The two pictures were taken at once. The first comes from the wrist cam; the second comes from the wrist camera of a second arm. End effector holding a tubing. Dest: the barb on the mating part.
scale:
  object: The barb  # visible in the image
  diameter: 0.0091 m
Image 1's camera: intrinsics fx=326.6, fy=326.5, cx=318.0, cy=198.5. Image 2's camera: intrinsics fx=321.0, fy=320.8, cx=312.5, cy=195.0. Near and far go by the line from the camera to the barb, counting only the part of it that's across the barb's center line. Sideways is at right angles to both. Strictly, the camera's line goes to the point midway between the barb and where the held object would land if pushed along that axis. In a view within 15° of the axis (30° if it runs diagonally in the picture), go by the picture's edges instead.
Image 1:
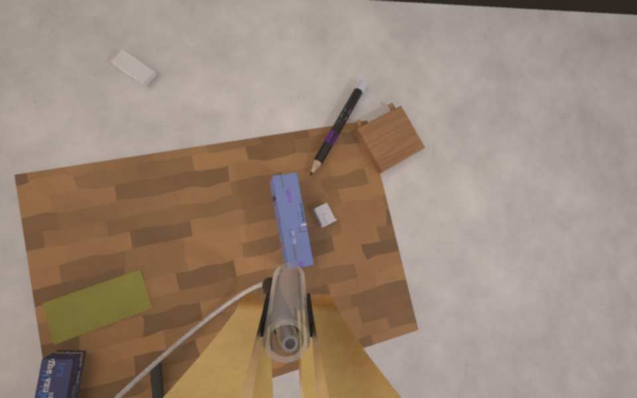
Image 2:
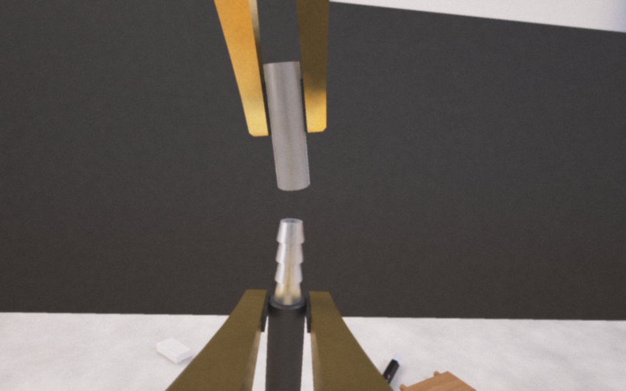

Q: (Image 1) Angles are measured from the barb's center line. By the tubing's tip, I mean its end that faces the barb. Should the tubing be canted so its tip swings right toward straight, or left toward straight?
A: Left
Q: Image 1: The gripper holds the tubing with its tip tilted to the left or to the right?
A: The tip is tilted to the right.
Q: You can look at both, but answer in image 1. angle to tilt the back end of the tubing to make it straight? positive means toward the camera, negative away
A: +7°
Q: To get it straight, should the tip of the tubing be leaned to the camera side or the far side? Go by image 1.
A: Lean it 7° to the far side.
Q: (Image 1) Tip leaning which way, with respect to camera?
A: Toward the camera.
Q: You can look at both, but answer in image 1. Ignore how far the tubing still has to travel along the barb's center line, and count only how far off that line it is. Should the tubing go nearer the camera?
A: No
